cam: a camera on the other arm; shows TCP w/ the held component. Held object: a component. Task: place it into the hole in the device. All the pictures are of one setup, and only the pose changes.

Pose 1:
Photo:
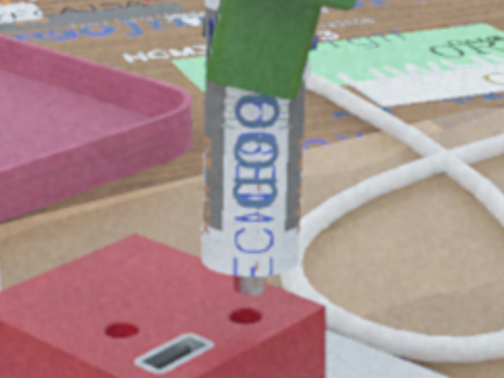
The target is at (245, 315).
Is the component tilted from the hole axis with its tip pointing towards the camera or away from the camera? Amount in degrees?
towards, 6°
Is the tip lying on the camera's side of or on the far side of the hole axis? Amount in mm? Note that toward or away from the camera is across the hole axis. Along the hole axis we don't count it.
camera's side, 1.9 mm
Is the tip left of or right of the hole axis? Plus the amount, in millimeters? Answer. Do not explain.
right, 0.9 mm

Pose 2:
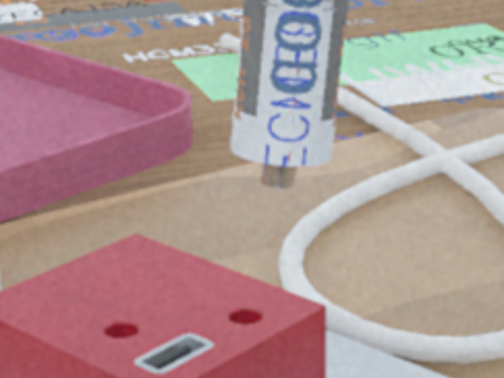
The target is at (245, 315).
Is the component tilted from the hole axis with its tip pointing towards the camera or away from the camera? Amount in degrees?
towards, 6°
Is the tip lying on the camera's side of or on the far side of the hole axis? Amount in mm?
camera's side, 2.7 mm
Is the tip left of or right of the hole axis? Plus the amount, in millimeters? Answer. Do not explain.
right, 6.4 mm

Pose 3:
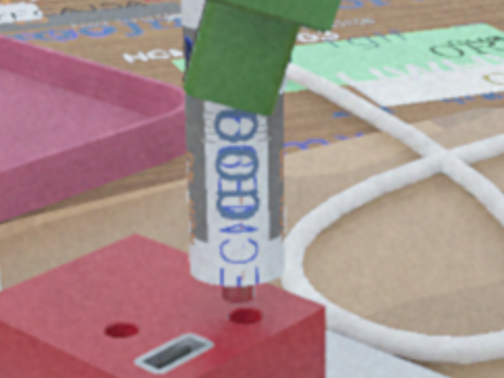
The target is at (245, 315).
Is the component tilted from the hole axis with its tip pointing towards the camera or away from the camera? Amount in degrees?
towards, 5°
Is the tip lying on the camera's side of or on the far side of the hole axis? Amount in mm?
far side, 2.1 mm
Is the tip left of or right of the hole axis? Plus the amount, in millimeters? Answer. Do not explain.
left, 1.3 mm

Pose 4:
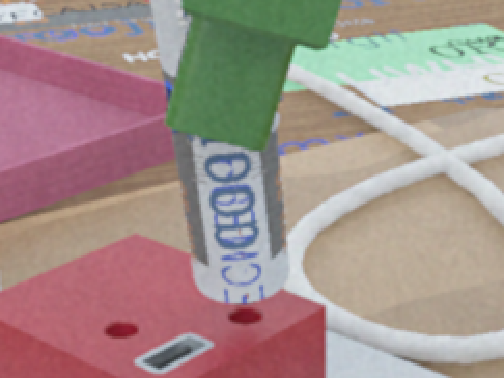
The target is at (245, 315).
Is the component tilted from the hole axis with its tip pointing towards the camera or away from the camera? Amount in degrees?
away, 14°
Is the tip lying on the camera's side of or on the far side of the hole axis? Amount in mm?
far side, 0.1 mm
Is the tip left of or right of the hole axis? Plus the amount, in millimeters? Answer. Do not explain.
0.0 mm

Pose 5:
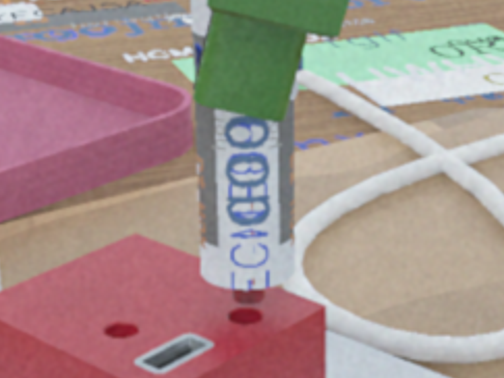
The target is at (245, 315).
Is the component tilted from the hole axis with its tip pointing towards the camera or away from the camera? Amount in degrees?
towards, 2°
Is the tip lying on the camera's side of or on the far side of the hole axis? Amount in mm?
far side, 3.6 mm
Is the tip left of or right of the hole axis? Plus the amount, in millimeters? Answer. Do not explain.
right, 0.7 mm

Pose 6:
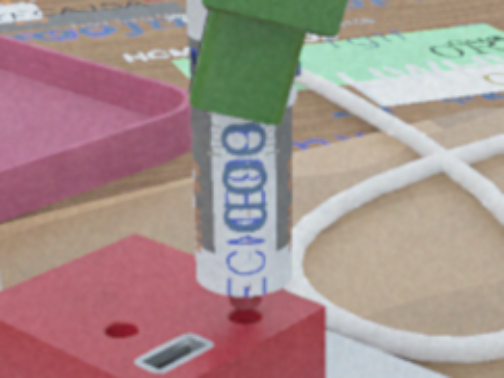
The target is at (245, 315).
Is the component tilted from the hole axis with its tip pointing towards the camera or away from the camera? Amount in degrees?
0°
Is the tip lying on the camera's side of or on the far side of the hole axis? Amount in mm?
0.0 mm
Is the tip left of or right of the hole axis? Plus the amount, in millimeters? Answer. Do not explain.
0.0 mm

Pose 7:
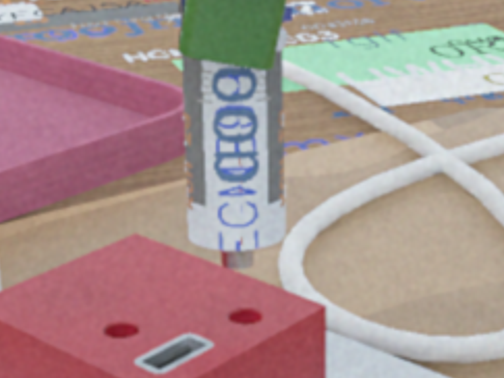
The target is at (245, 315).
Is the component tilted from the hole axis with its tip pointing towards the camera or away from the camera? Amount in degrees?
towards, 6°
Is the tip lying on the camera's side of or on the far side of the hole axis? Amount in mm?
far side, 0.2 mm
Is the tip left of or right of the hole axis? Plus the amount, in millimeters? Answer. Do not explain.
left, 1.3 mm

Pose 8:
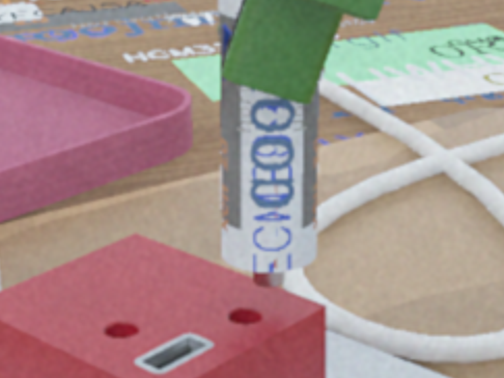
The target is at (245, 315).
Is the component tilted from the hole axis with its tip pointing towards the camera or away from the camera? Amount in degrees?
towards, 2°
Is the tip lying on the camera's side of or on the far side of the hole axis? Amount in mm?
far side, 4.6 mm
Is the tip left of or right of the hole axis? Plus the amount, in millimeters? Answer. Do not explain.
right, 4.6 mm
